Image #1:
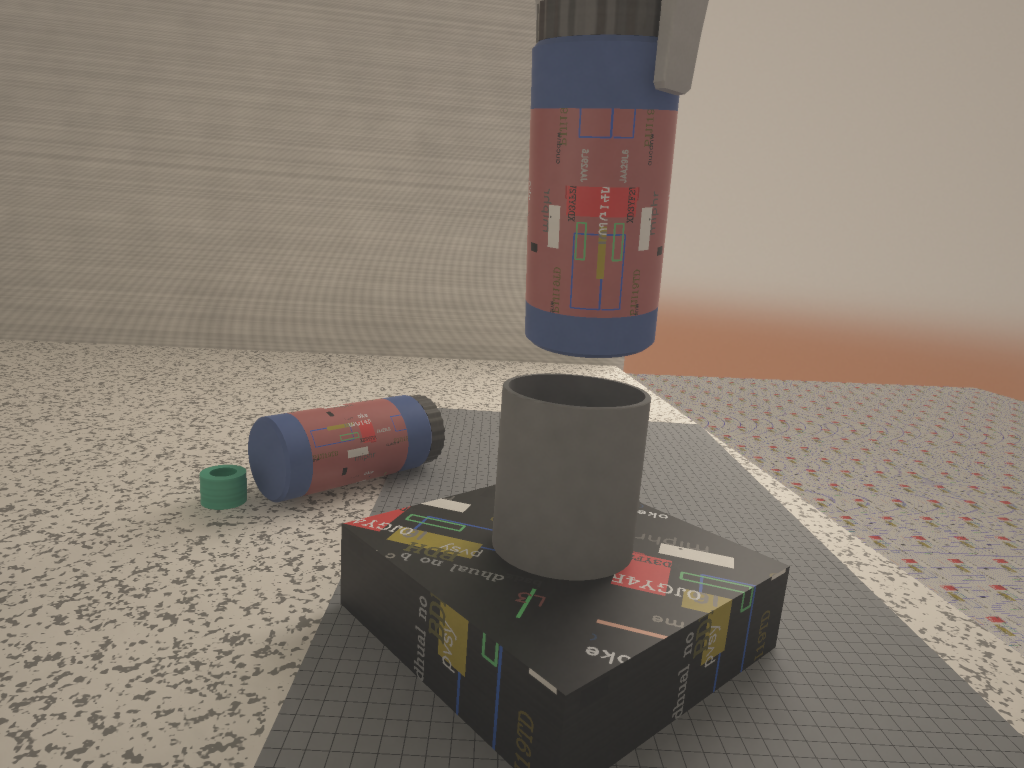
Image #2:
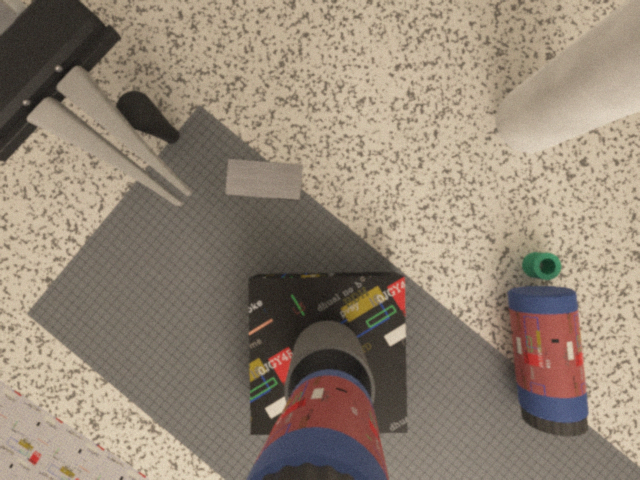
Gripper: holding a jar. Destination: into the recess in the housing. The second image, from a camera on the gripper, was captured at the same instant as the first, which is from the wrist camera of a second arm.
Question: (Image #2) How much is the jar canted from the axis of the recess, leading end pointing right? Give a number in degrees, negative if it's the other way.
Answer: 4

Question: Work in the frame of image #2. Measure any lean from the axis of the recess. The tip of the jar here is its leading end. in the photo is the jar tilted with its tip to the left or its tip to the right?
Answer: right

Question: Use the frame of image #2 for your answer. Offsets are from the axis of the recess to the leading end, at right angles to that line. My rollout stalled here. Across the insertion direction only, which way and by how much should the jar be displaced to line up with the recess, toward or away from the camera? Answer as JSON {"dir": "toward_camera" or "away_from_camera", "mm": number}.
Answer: {"dir": "toward_camera", "mm": 4.8}

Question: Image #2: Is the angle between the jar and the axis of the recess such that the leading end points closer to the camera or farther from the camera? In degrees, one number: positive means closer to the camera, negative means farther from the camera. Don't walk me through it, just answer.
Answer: -8

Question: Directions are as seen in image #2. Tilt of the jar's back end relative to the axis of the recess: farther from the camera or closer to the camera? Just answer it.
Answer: closer
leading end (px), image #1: [588, 338]
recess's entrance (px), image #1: [576, 389]
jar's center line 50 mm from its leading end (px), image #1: [596, 216]
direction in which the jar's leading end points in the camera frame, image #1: [-0.02, 0.93, 0.36]
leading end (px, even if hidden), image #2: [330, 414]
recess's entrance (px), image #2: [329, 390]
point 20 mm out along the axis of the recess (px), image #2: [330, 405]
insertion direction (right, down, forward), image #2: [0.00, 0.01, 1.00]
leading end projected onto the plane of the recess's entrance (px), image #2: [329, 397]
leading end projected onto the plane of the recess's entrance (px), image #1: [584, 388]
